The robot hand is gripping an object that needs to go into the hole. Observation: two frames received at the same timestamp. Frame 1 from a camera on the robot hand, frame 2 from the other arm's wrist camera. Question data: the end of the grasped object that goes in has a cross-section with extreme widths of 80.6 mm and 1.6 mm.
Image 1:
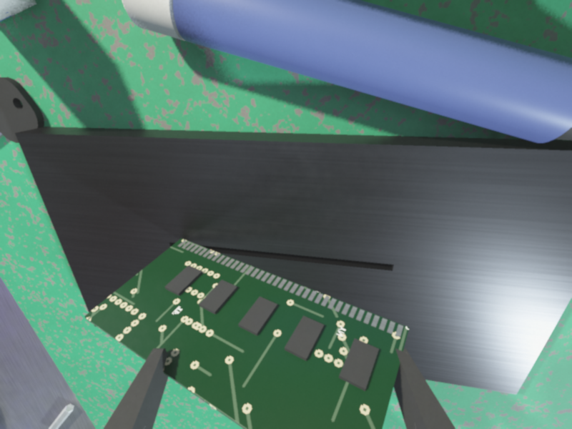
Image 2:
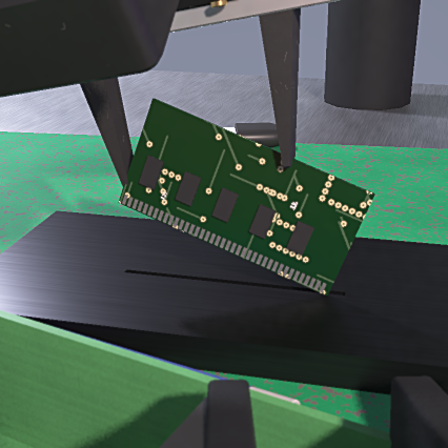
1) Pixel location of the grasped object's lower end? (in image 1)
(274, 275)
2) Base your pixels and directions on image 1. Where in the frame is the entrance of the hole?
(273, 255)
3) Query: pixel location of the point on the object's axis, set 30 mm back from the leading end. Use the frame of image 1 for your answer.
(211, 357)
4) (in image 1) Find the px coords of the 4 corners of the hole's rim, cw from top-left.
(171, 242), (391, 264), (389, 270), (172, 248)
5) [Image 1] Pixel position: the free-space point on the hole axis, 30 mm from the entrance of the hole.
(250, 317)
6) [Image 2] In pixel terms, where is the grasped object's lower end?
(221, 248)
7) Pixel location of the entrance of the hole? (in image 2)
(231, 282)
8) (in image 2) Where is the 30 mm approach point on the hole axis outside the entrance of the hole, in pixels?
(231, 202)
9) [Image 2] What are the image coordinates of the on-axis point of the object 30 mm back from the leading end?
(253, 169)
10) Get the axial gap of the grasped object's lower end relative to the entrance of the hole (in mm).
13.6 mm
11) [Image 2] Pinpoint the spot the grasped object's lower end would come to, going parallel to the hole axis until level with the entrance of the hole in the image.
(222, 283)
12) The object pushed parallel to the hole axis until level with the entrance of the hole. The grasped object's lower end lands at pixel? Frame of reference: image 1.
(282, 252)
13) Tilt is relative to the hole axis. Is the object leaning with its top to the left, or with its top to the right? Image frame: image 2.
Top to the right
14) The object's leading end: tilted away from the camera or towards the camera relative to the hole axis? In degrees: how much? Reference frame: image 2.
towards, 5°
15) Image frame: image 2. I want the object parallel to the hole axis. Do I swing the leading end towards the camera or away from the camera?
away
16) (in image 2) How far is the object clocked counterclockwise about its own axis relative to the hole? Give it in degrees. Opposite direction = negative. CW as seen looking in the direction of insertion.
0
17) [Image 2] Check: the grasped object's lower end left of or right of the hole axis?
left
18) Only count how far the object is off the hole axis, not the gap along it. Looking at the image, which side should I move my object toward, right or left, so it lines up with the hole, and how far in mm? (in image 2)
Right, 3.4 mm
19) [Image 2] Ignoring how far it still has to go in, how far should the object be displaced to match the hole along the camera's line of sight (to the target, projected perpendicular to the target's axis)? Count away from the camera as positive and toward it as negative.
+1.1 mm
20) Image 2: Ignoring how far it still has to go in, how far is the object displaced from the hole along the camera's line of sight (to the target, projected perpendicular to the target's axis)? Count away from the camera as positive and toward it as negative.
-1.1 mm
